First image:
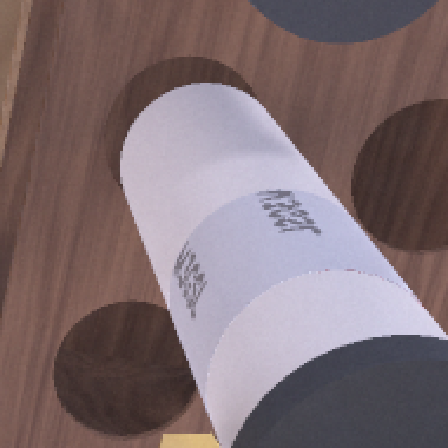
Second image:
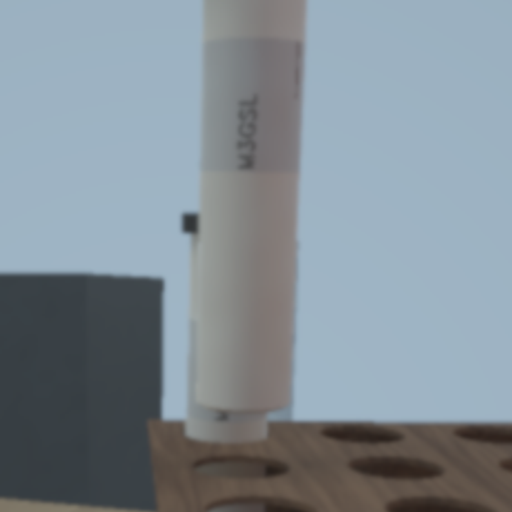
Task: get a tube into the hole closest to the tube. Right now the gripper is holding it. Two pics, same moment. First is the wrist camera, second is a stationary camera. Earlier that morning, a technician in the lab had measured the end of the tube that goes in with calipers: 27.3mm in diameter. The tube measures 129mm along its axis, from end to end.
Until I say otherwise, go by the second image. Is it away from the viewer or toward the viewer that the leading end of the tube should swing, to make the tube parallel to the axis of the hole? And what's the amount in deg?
1.0° toward
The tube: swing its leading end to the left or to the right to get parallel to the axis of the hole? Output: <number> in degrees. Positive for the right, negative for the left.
-0.4
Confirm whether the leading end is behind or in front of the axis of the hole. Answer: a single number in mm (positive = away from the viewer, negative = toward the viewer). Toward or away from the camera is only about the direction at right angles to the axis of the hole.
0
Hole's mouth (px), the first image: (183, 136)
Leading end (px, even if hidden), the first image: (199, 161)
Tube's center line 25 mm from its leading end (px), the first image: (224, 204)
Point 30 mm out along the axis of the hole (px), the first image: (212, 180)
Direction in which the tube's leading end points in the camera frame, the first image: [0.00, -0.43, 0.90]
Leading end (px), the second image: (242, 404)
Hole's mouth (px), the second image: (241, 466)
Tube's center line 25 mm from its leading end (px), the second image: (245, 317)
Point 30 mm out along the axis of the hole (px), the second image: (244, 365)
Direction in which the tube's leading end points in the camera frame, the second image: [-0.01, 0.95, 0.30]
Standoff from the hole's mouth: 19 mm
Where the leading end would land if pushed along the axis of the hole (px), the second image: (240, 466)
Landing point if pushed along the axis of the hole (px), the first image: (183, 136)
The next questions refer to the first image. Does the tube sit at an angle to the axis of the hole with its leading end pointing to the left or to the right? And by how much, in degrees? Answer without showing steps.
0.6° right
